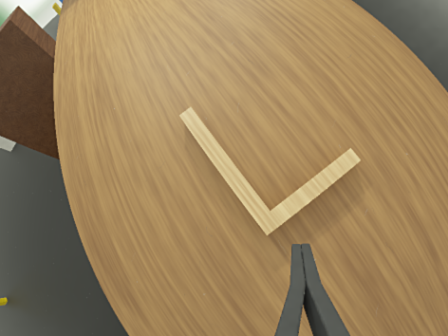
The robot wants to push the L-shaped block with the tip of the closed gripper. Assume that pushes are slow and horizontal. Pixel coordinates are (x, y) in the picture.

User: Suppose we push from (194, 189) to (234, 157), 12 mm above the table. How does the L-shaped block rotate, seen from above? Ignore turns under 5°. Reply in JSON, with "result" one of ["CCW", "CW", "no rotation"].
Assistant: {"result": "CW"}
